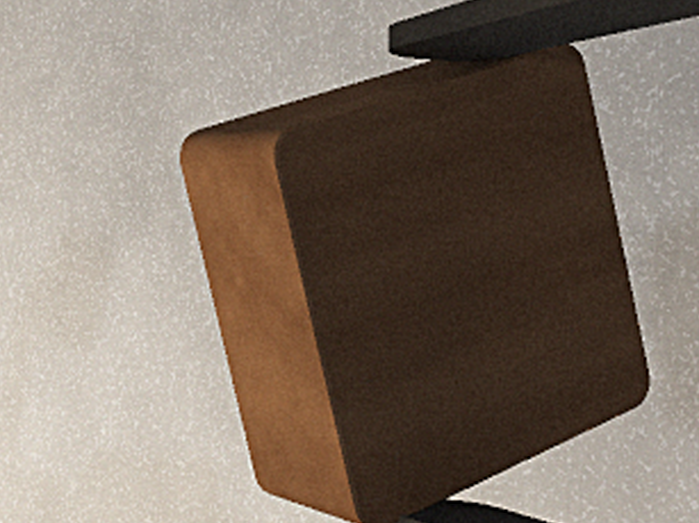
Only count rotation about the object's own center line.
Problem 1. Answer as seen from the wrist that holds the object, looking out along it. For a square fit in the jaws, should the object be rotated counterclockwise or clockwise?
clockwise
